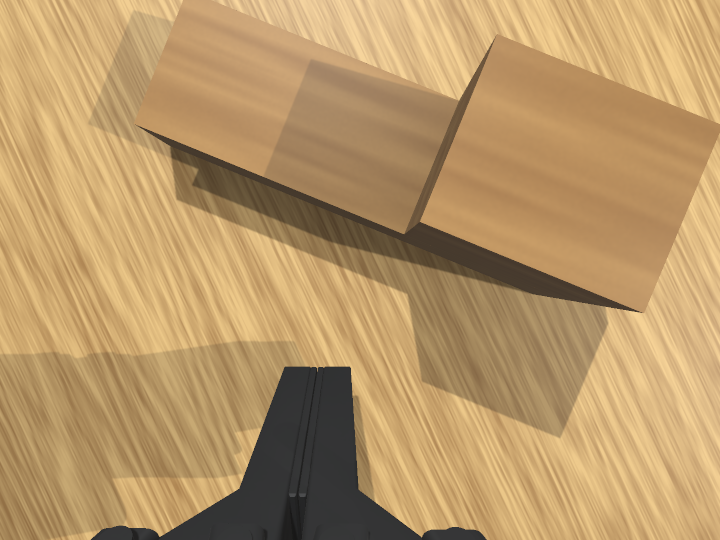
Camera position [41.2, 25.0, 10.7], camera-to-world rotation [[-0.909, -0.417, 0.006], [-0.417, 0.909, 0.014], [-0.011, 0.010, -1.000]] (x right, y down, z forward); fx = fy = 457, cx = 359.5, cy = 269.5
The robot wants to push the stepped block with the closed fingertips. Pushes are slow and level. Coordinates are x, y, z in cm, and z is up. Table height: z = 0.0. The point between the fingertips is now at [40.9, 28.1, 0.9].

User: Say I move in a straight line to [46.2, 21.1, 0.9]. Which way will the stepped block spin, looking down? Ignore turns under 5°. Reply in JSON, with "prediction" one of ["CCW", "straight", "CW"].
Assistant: {"prediction": "CW"}

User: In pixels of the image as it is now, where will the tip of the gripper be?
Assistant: [229, 1]

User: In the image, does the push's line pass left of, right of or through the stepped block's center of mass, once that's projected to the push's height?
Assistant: Left of it

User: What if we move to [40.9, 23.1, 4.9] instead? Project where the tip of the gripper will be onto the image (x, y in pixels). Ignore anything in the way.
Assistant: [456, 137]

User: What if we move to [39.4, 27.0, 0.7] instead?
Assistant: [403, 383]
